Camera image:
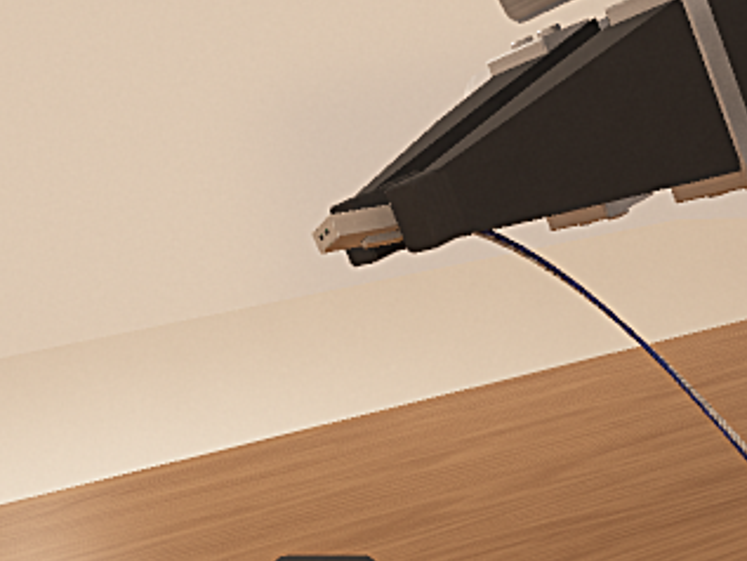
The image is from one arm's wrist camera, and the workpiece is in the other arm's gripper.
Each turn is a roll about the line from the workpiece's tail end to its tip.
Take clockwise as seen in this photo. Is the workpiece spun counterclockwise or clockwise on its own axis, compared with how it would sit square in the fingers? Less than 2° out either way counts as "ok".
Counterclockwise
